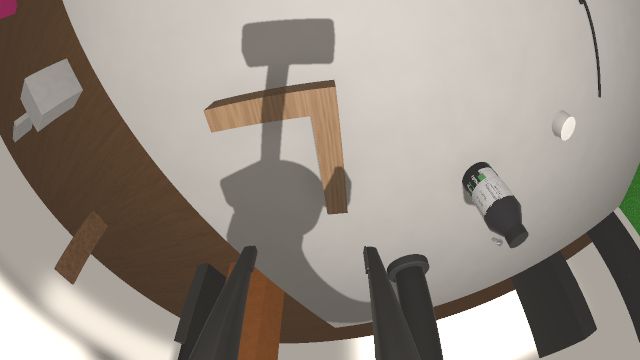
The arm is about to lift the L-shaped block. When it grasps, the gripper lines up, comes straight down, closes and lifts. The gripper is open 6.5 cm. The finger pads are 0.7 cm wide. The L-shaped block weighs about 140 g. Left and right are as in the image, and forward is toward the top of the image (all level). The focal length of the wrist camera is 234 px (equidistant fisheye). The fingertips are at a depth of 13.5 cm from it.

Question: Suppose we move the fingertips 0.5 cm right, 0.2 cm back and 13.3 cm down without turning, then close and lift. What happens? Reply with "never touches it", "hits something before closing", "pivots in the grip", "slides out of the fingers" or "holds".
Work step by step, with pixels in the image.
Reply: Open fingertips: (289, 144) and (351, 143)
Their height above the table: 3.3 cm
Way in: clear.
Between the pads: nothing. They close 0.3 cm short of it.
Answer: never touches it
